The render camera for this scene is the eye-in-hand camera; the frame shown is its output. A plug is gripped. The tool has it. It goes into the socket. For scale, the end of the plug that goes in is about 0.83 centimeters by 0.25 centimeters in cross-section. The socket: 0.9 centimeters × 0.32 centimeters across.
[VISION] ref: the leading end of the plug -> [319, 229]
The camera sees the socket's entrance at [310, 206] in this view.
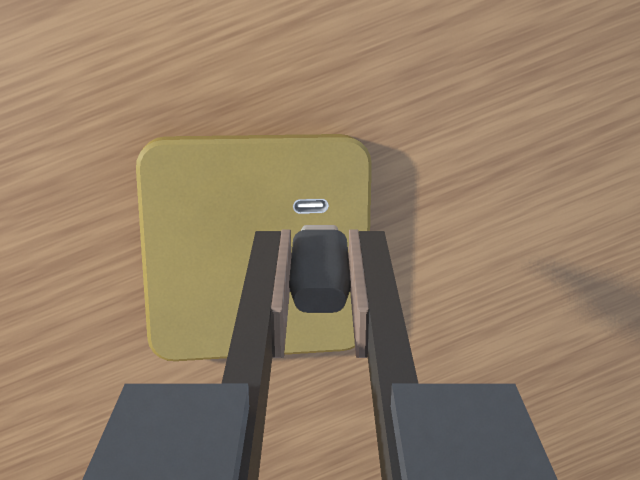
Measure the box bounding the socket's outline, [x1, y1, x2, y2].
[294, 200, 326, 212]
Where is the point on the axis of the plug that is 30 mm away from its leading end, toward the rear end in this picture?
[319, 291]
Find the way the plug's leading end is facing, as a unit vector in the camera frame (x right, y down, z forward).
[0.00, -0.40, 0.92]
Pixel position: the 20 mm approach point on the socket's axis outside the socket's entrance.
[322, 223]
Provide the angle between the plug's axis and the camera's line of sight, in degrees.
22.7°
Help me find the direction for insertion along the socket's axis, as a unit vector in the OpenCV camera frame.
[-0.15, -0.26, 0.95]
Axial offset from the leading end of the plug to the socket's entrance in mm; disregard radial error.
Unclear from nearly end-on: probably 23 to 43 mm. A side view would settle it.
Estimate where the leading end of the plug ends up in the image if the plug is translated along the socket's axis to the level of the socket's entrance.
[301, 200]
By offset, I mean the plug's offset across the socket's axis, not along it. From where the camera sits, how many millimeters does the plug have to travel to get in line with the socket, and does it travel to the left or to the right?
2.5 mm, to the right
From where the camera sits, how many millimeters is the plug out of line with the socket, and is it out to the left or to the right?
2.5 mm, to the left
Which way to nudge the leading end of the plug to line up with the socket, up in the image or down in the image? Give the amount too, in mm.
down, 1.6 mm
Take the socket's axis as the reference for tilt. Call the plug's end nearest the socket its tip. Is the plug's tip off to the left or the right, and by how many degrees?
The right, 8.7°
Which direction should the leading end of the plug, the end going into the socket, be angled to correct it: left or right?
left
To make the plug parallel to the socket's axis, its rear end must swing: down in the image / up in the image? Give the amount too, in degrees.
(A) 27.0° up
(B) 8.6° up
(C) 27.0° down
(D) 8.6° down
B
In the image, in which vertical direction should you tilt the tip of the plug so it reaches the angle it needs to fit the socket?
Down
